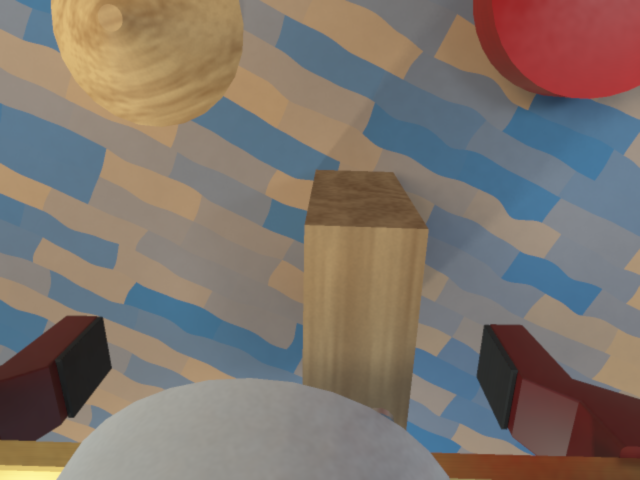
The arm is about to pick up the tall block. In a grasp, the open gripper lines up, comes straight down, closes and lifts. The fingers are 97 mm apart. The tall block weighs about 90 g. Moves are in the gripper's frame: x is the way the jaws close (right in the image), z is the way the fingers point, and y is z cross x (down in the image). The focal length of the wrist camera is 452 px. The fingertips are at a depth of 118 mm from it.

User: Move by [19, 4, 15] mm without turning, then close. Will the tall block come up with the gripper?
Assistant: Yes.

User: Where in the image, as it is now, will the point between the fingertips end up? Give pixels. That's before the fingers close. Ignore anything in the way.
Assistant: [361, 330]

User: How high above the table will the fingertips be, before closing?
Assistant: 60 mm

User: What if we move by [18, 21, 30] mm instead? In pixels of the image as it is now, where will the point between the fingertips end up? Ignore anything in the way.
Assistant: [353, 352]

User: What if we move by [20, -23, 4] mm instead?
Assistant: [370, 258]

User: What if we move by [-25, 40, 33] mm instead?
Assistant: [232, 389]
